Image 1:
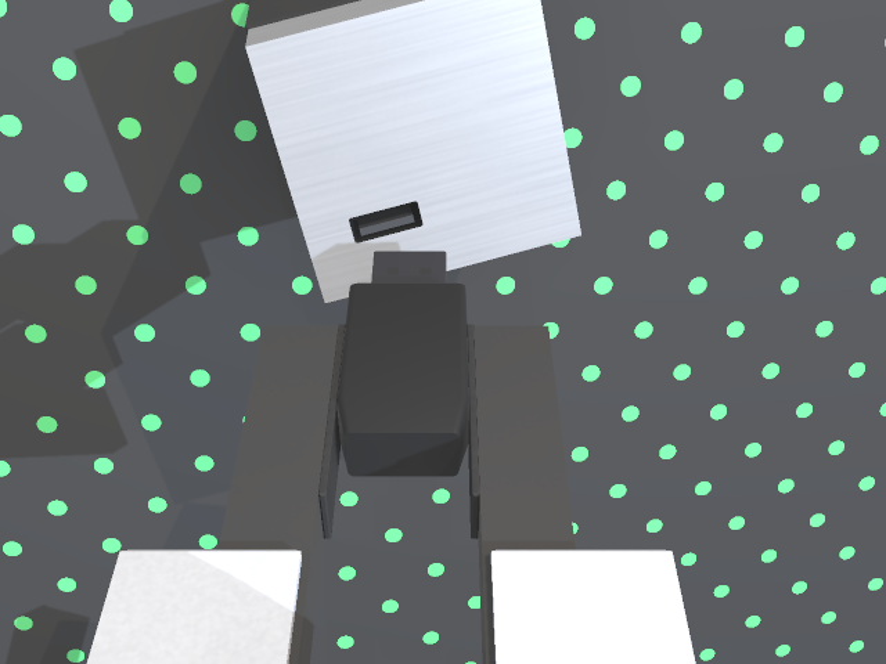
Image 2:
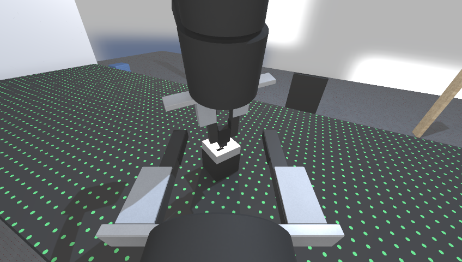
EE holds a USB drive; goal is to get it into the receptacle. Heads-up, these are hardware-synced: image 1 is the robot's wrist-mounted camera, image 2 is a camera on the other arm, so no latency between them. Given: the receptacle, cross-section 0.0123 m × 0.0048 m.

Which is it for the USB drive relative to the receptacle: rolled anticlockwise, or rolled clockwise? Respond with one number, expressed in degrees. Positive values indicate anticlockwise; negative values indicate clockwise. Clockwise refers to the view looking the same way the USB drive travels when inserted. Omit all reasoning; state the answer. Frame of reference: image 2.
-12

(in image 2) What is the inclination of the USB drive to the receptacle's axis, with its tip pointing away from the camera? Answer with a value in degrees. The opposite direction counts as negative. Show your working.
If it were straight, the USB drive would be seen about 51° from end-on
It's seen about 35° from end-on
Its rear end leans 51 - 35 = 16° nearer to the camera, so its tip points further from the camera
Answer: 16

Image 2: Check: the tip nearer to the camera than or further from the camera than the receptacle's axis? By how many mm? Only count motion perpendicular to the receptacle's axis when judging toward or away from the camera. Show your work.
Image 2: tip at (223, 145), receptacle at (220, 149)
Image 1: tip at (410, 261), receptacle at (386, 222)
Let g be the gap along the axis, d the offset away from image 2's camera, and s the offset to the right in image 2
s ≈ 4.4 mm
In image 2 it looks 5.5 mm out along the axis: 0.77 g + 0.64 d - 0.01 s = 5.5
In image 1 it looks 7.3 mm out along the axis: 0.35 g - 0.77 d + 0.54 s = 7.3
Solving: g = 9.1 mm, d = -2.3 mm
Answer: Nearer, 2.3 mm

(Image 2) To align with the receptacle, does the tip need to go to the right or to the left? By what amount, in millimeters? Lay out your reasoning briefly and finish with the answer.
Tip at (223, 145), receptacle at (220, 149)
Gap along the axis ≈ 9.2 mm
Pushed straight in, it lands at (222, 150)
Its miss has a component of 2.7 px to the right
Scale that way ≈ 0.63 px/mm
Offset = 2.7 / 0.63 = 4.3 mm
Answer: Left, 4.3 mm

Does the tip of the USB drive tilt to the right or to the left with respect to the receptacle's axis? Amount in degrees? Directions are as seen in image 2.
Right, 1°

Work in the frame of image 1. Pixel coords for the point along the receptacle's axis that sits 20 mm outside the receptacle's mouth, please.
(397, 266)

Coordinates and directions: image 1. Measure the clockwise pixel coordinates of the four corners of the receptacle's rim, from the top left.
(348, 218), (417, 200), (423, 225), (355, 243)

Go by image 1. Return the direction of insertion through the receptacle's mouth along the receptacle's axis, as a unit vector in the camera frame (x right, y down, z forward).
[-0.14, -0.44, 0.89]

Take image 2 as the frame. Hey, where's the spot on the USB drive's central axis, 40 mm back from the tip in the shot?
(223, 129)

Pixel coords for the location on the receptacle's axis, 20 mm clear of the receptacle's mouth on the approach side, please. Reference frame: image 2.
(220, 139)

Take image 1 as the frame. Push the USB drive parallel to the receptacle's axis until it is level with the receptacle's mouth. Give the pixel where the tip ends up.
(404, 241)
